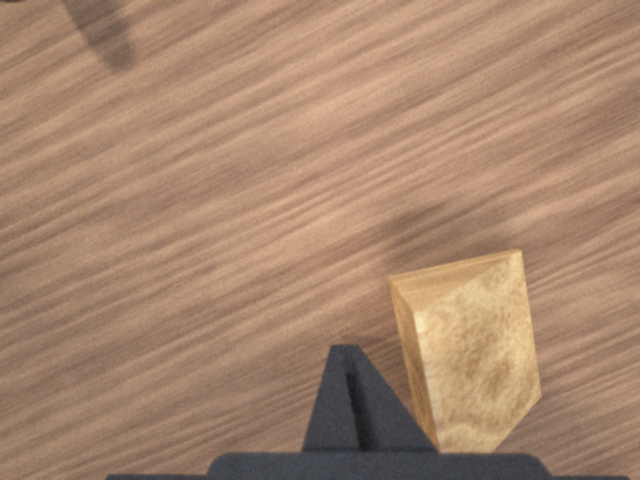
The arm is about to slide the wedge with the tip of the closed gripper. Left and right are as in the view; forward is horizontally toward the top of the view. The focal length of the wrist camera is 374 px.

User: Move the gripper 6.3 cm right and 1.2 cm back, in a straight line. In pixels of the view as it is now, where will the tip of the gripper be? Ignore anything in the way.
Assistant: (523, 393)

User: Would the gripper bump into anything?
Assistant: Yes

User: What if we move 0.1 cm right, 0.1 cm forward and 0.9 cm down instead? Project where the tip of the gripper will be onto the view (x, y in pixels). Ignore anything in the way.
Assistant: (345, 346)
